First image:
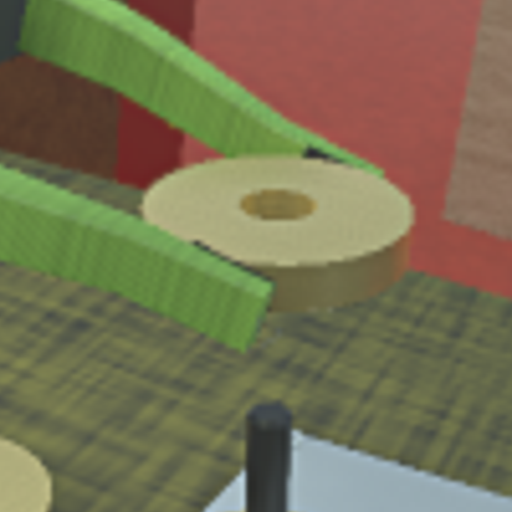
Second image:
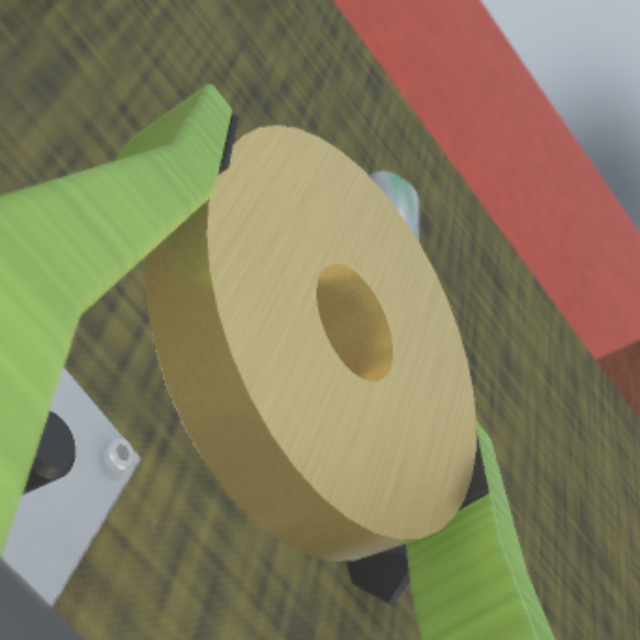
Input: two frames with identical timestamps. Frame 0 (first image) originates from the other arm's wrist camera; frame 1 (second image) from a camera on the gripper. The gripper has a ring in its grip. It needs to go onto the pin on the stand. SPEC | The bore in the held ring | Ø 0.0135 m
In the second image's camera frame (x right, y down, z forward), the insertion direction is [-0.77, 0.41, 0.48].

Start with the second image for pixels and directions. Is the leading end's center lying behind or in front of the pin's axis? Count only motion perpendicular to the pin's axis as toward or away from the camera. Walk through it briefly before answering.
The second image: leading end at [294, 349], pin at [53, 441]
The first image: leading end at [276, 249], pin at [270, 410]
Let g be the gap along the axis, d the offset away from the second image's camera, and s the offset downward in the second image
s ≈ 2.2 mm
In the second image it looks 27.4 mm out along the axis: 0.71 g + 0.7 d - 0.01 s = 27.4
In the first image it looks 28.1 mm out along the axis: 0.84 g - 0.41 d - 0.35 s = 28.1
Solving: g = 35.8 mm, d = 2.9 mm
Answer: behind

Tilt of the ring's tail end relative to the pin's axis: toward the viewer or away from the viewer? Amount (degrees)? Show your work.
If it were straight, the ring would be seen about 57° from end-on
It's seen about 57° from end-on
Its tail end leans 57 - 57 = 0°
Answer: 0 degrees

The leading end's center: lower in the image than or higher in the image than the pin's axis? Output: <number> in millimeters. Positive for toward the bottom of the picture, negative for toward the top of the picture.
2.2
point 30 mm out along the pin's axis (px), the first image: [275, 270]
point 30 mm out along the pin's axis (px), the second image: [234, 355]
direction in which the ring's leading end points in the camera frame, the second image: [-0.78, 0.40, 0.48]
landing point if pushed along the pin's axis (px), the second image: [75, 451]
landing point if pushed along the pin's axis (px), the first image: [270, 420]

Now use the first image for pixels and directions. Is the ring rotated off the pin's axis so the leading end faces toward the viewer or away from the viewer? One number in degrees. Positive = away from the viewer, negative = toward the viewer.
0
